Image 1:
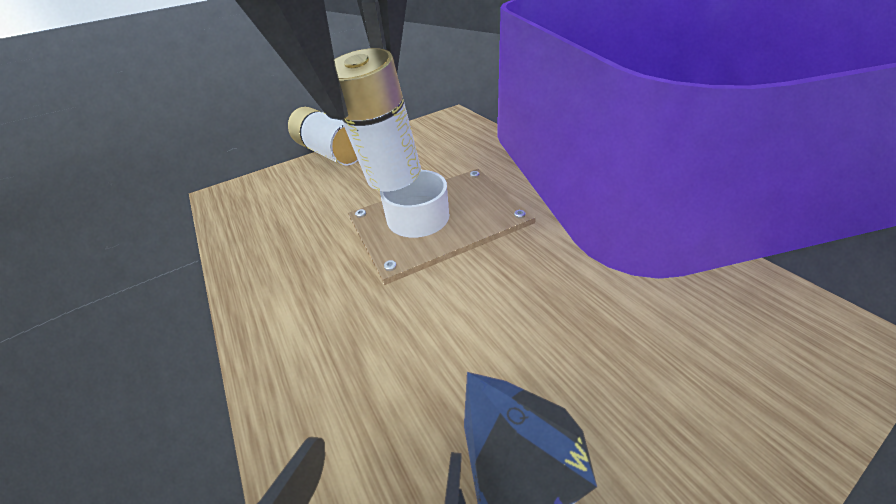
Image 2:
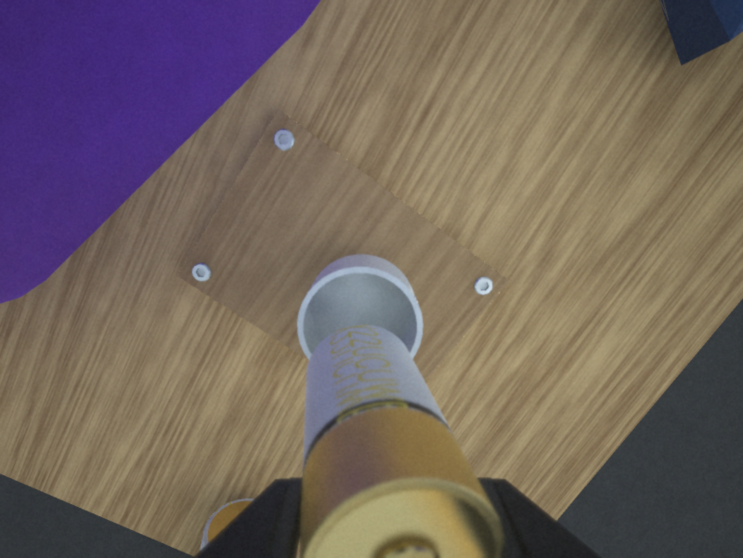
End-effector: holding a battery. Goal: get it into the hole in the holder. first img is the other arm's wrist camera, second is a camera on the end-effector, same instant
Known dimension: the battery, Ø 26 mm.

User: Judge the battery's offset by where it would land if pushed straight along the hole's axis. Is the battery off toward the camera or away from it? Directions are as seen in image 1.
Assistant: away
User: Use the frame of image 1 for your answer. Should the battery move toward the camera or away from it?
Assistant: toward
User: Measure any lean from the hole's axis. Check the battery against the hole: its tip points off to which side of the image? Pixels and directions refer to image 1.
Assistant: Right
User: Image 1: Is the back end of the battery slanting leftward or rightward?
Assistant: It slants leftward.
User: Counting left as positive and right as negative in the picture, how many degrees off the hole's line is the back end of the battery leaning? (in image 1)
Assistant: 6°
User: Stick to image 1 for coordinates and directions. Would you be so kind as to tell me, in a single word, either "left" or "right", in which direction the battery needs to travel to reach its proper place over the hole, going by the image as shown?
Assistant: right
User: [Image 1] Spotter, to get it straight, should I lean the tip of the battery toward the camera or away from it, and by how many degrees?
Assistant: Toward the camera, 5°
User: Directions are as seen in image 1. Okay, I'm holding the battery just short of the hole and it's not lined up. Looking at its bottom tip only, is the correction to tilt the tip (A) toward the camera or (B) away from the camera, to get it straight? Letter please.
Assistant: A
